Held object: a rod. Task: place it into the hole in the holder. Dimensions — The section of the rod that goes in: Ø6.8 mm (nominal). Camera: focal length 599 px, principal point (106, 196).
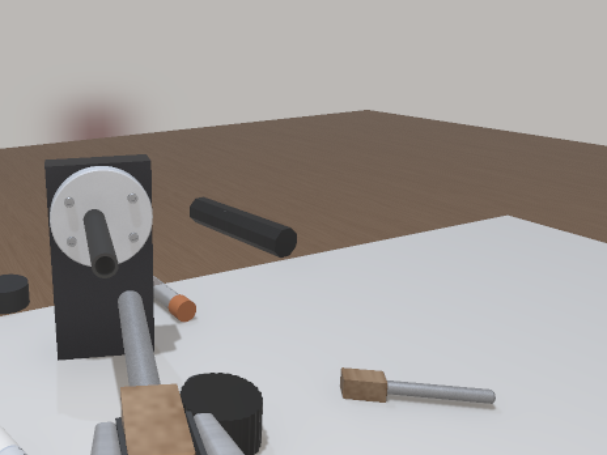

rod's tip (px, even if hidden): (129, 300)
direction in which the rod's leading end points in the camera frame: [-0.04, -0.27, 0.96]
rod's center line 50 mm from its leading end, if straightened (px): (161, 407)
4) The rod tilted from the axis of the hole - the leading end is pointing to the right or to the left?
right
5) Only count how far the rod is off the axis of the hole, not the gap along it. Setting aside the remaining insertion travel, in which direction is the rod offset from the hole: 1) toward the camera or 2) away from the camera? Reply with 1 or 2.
1
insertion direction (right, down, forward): [-0.09, -0.27, 0.96]
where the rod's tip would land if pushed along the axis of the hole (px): (102, 209)
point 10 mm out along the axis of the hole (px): (107, 274)
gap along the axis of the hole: 88.4 mm
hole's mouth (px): (105, 265)
